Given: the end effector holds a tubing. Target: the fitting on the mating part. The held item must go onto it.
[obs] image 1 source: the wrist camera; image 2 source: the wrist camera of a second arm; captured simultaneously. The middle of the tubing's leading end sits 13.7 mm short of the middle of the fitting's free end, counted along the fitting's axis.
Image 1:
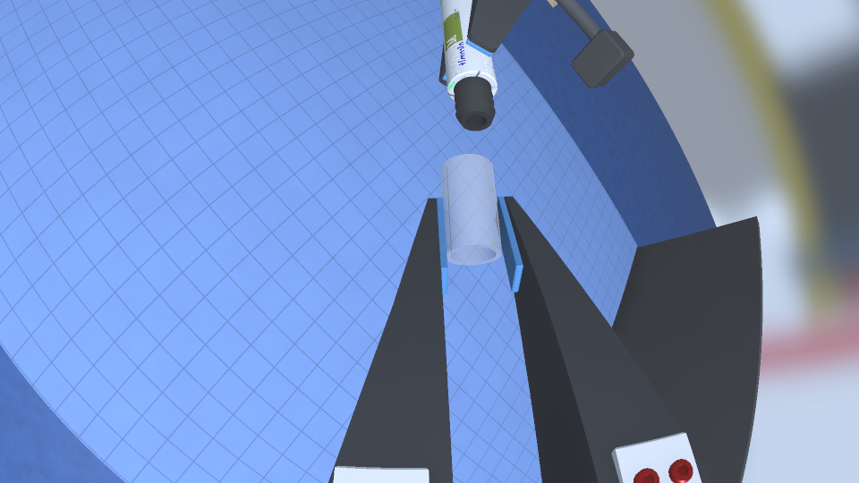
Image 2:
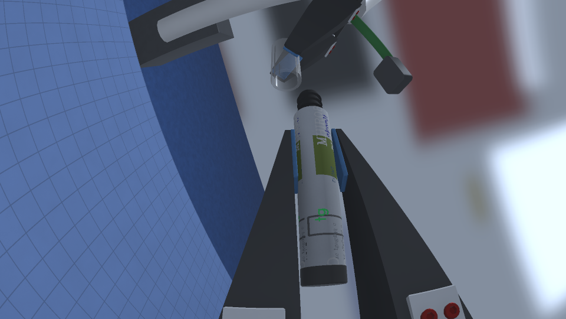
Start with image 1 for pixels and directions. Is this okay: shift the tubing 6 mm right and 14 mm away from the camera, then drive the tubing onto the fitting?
Not yet. That move goes the wrong way. Shift the tubing 6 mm right and 14 mm towards the camera. Then push it straight on.
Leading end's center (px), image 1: (466, 168)
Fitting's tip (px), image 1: (476, 121)
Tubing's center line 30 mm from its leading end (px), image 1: (471, 232)
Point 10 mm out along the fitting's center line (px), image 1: (478, 140)
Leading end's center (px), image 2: (286, 80)
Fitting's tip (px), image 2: (308, 96)
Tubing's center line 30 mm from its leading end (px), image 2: (285, 55)
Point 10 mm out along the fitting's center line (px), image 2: (307, 86)
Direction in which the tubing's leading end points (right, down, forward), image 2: [0.02, 0.86, -0.51]
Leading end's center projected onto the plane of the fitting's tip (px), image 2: (286, 94)
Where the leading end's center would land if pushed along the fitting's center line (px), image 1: (464, 142)
